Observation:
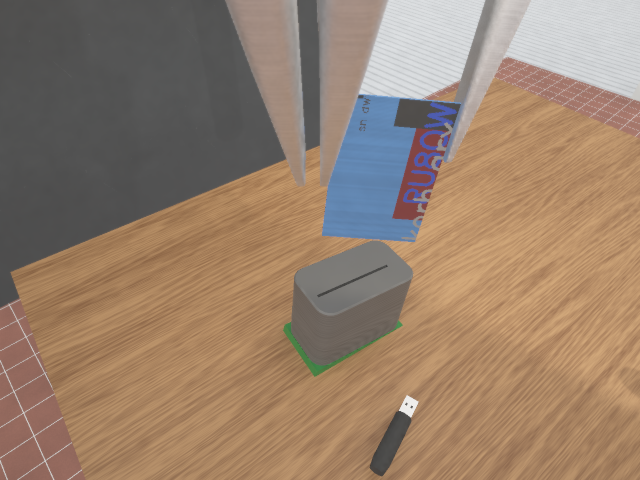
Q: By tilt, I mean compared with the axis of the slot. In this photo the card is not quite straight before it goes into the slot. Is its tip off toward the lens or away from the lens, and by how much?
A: Away from the lens, 2°
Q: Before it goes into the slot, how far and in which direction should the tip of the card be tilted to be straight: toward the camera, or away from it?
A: 2° toward the camera
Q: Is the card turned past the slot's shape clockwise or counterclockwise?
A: clockwise
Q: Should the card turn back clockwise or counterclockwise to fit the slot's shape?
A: counterclockwise
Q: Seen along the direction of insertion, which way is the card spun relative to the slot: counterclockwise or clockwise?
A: It's spun clockwise.
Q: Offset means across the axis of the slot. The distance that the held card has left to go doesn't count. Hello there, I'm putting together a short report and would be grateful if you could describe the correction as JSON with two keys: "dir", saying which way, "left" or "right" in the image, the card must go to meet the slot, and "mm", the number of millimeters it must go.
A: {"dir": "left", "mm": 3.4}
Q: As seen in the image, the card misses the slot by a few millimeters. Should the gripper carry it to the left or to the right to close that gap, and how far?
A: To the left, 3.4 mm
